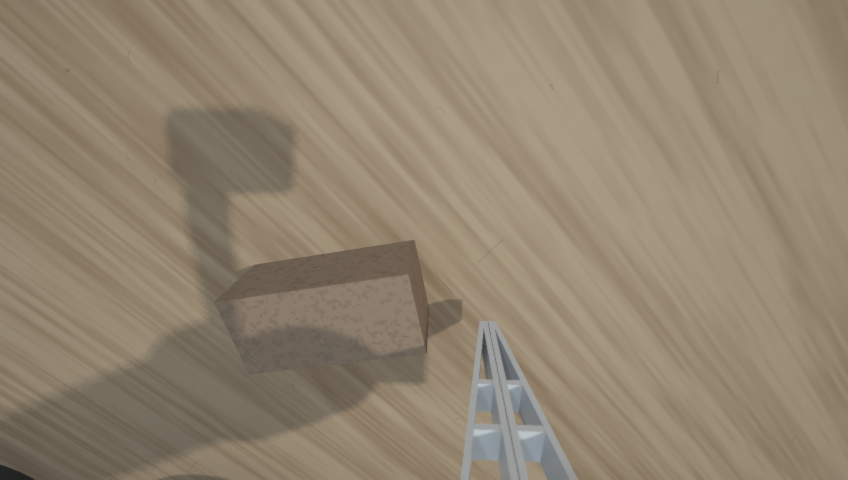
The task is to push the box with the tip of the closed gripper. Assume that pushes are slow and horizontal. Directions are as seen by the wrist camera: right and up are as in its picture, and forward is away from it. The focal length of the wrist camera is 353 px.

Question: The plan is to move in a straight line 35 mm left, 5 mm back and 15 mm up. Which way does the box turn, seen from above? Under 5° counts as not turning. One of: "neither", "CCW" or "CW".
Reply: CCW
